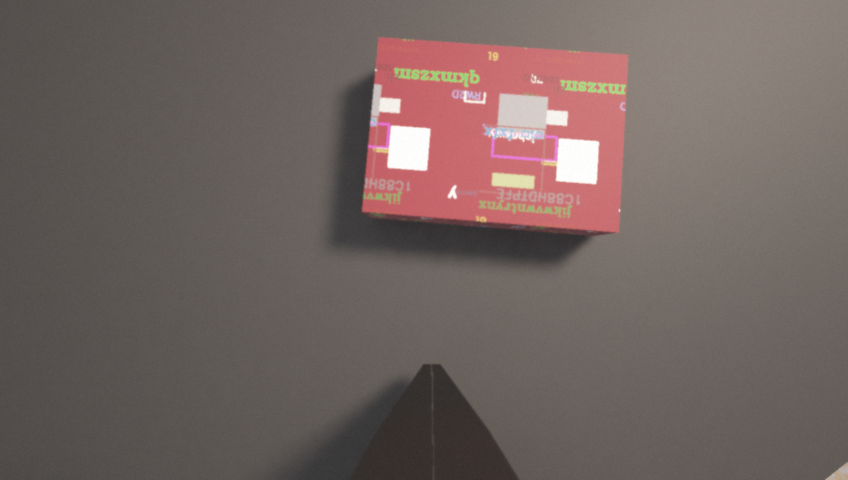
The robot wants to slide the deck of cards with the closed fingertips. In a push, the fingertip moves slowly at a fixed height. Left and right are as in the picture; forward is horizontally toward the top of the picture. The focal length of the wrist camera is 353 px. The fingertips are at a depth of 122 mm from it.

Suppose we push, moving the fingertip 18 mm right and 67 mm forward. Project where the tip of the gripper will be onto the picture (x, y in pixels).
(481, 178)

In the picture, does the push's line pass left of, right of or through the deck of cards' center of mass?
Through it

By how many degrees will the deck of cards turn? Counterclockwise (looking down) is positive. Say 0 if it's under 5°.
0

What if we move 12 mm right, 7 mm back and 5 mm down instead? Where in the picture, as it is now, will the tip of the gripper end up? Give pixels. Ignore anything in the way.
(464, 387)
